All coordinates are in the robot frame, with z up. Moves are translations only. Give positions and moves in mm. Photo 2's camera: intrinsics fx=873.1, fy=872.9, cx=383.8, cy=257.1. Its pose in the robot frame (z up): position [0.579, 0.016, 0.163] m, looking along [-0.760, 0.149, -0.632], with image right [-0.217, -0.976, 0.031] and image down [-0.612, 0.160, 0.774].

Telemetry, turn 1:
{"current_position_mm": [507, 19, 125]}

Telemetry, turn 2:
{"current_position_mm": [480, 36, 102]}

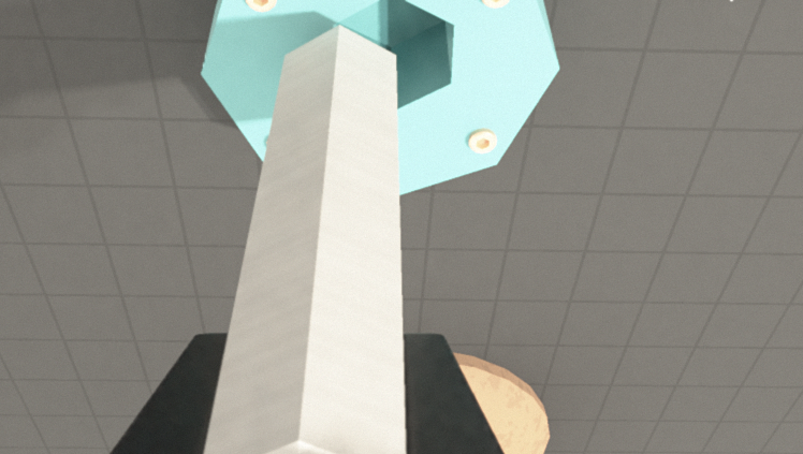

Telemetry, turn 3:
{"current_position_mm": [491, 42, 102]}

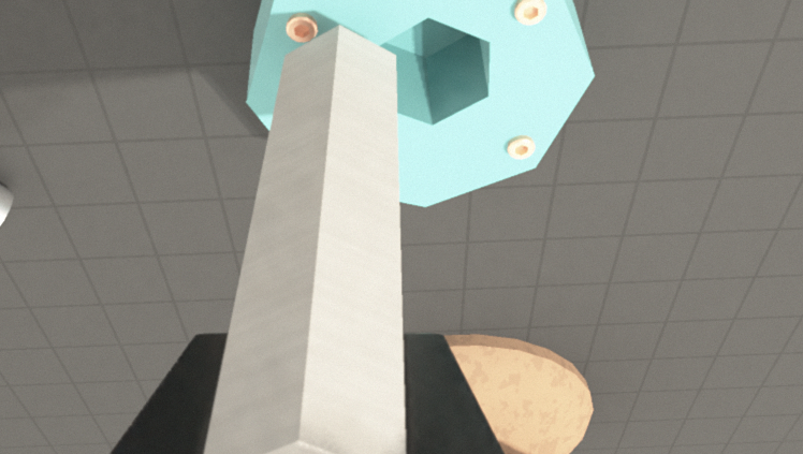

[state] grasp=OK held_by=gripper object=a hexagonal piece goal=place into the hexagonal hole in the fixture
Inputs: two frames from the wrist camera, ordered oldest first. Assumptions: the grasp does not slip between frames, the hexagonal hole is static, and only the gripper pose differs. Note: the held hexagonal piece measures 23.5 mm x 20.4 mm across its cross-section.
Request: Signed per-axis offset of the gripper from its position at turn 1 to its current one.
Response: [-16, 23, -23]
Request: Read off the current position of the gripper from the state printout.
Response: [491, 42, 102]
